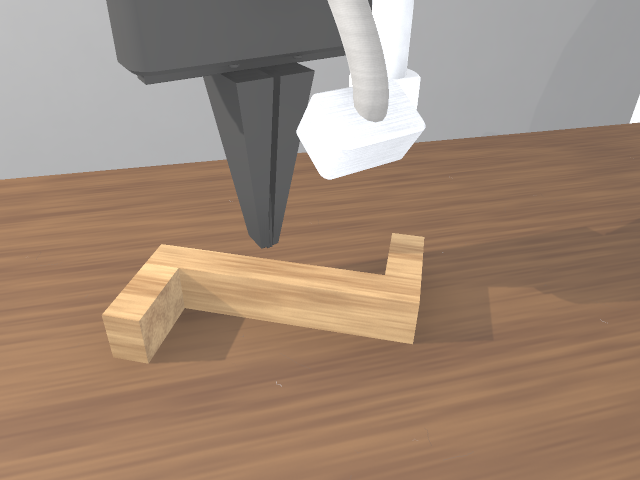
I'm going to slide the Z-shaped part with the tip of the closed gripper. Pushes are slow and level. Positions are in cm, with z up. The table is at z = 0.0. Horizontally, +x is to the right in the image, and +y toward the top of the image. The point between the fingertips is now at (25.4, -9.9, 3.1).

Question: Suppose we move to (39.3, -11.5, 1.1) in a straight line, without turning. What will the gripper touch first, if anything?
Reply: The Z-shaped part
